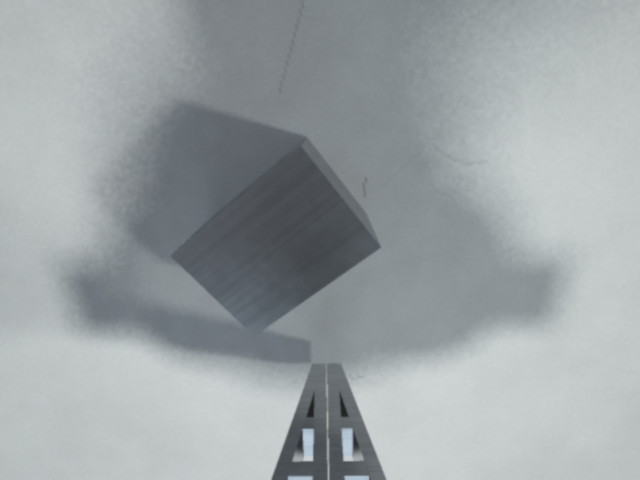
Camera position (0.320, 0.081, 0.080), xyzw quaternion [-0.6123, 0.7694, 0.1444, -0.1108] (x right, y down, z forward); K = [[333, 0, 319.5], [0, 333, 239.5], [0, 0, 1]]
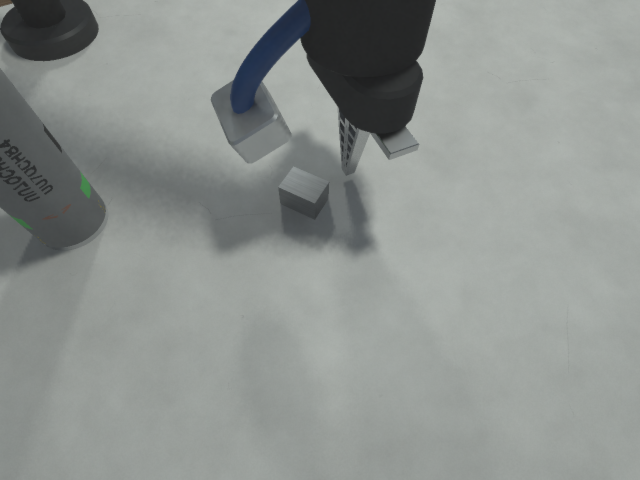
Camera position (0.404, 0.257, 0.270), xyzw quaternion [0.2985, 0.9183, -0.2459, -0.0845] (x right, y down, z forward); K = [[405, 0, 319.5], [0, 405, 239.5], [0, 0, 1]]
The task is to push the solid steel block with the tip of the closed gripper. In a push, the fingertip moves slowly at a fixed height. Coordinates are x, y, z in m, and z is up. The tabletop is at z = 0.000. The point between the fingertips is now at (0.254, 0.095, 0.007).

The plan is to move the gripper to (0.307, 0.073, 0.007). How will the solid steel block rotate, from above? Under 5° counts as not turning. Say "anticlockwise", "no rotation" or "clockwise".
anticlockwise
